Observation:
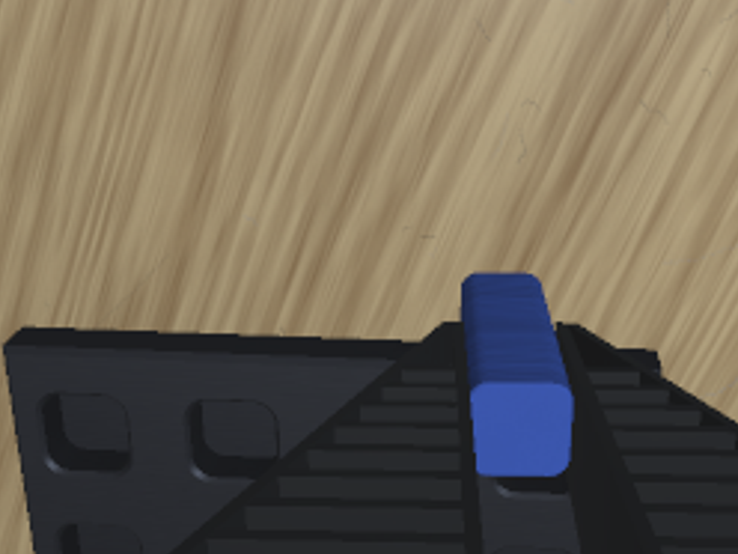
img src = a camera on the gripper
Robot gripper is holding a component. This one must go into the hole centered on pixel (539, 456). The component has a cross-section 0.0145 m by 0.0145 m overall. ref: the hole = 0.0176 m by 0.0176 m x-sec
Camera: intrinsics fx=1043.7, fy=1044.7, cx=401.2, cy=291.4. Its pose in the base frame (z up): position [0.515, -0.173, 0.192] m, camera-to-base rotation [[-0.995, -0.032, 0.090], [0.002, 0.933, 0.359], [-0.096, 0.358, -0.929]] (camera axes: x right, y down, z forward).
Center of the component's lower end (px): (500, 310)
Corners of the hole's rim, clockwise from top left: (495, 414), (587, 418), (582, 497), (493, 493)
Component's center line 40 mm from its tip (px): (515, 408)
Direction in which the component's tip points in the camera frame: [0.03, -0.34, 0.94]
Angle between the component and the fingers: 0°
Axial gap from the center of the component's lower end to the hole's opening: 5 mm
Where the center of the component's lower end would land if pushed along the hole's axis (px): (500, 301)
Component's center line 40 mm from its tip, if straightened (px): (498, 413)

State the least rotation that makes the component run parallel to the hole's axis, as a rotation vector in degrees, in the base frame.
[-1, 4, 0]

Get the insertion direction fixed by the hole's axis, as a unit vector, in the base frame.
[0.00, 0.00, -1.00]

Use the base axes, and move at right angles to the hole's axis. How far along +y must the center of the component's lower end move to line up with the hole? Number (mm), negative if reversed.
+32

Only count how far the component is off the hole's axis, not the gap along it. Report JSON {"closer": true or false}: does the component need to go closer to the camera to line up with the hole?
{"closer": false}

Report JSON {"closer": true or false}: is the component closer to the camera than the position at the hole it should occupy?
{"closer": true}

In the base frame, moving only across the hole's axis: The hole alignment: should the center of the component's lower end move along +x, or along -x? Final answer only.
-x

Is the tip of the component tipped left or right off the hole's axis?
Left

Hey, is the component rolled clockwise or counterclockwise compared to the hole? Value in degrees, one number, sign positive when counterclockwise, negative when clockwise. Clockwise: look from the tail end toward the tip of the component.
0
